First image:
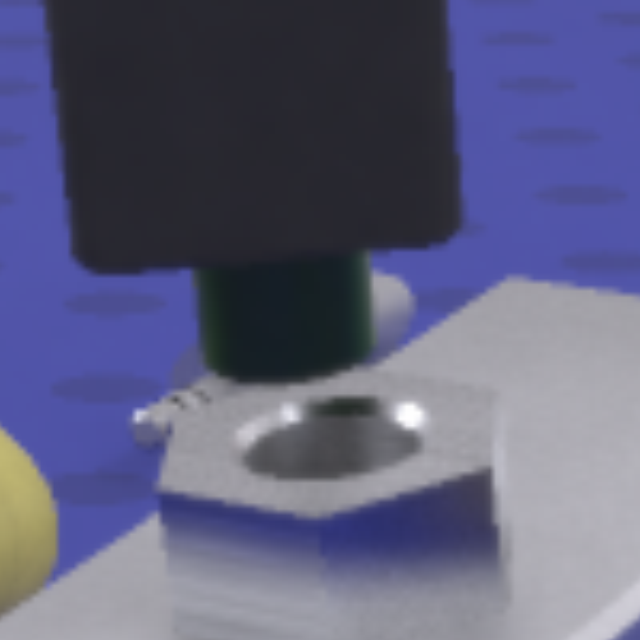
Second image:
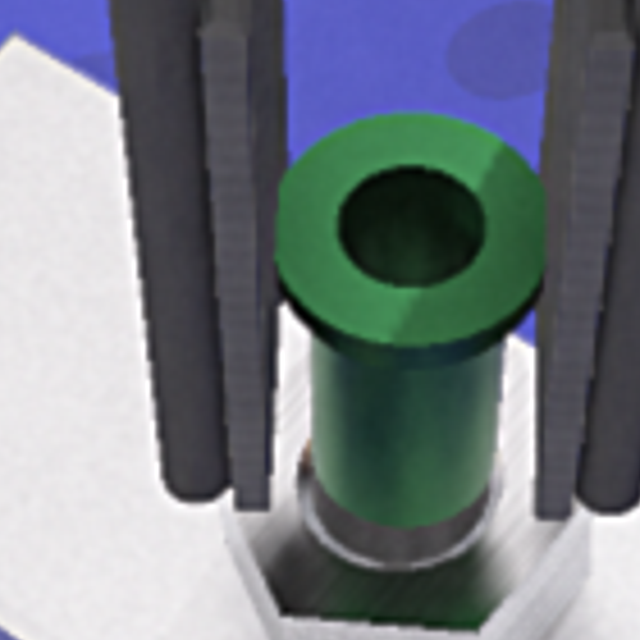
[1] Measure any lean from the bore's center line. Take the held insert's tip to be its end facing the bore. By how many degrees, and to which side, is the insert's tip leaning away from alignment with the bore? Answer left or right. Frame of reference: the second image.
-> 4 degrees, left

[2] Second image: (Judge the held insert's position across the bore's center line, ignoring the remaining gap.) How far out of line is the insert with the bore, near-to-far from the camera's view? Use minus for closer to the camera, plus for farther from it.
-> -1.8 mm
